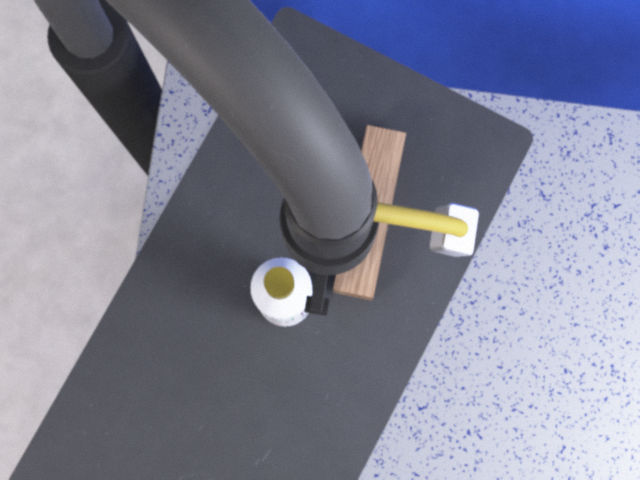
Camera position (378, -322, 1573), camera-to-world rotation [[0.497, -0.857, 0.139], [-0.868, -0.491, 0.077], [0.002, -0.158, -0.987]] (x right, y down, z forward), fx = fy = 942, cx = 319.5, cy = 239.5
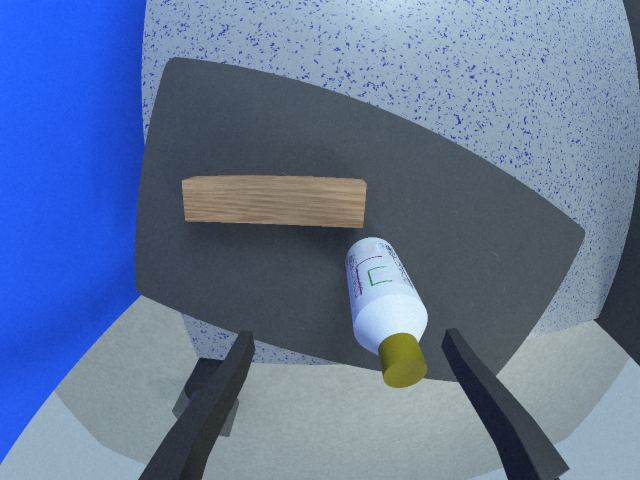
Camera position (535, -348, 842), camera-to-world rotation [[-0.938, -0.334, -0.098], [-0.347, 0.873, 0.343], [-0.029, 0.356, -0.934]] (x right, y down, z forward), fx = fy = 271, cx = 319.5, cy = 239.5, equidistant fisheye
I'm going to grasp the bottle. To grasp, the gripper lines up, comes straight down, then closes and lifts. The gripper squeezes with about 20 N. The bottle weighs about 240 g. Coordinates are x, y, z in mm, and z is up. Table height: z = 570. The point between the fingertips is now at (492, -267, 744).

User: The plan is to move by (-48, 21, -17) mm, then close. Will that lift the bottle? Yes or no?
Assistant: Yes

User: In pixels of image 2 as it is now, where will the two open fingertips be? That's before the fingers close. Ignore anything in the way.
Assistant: (328, 368) and (471, 357)

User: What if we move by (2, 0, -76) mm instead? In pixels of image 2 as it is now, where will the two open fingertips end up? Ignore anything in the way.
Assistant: (275, 270) and (405, 270)

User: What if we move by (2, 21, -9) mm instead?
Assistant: (246, 353) and (415, 353)

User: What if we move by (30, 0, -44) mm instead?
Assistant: (225, 278) and (379, 280)

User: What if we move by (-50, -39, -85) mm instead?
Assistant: (360, 243) and (476, 243)
